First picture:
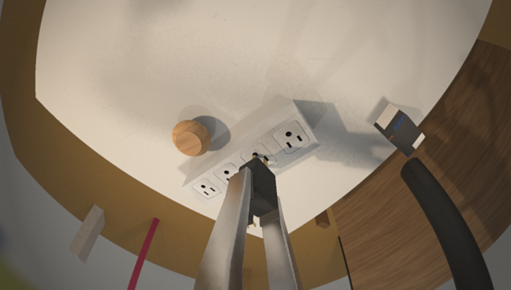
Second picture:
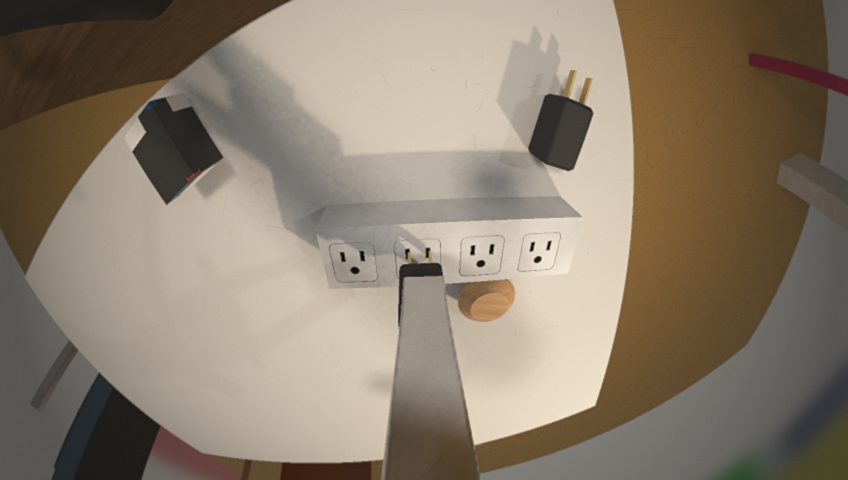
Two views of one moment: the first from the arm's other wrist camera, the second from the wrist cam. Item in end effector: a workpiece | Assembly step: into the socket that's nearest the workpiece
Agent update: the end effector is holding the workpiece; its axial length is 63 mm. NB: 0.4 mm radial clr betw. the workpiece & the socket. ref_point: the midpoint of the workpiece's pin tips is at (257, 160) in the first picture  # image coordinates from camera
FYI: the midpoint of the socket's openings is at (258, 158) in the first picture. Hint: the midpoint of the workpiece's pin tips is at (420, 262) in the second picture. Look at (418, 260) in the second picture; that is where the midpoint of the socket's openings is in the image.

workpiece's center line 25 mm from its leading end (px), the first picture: (257, 175)
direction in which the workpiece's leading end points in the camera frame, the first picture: [0.02, -0.50, 0.87]
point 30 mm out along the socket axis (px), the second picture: (420, 290)
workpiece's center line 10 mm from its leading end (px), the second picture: (420, 272)
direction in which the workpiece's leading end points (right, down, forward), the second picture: [-0.05, -0.55, 0.84]
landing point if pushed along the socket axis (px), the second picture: (419, 260)
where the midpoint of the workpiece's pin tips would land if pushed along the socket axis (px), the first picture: (257, 158)
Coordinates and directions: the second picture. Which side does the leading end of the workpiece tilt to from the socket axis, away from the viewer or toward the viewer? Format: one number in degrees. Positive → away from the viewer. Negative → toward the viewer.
-2
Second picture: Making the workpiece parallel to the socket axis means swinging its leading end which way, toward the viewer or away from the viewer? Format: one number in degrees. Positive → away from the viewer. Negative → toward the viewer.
2
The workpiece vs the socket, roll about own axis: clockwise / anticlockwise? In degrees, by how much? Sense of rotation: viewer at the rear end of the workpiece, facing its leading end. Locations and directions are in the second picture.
0°
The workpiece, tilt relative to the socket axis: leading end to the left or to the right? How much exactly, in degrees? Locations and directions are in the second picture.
right, 2°
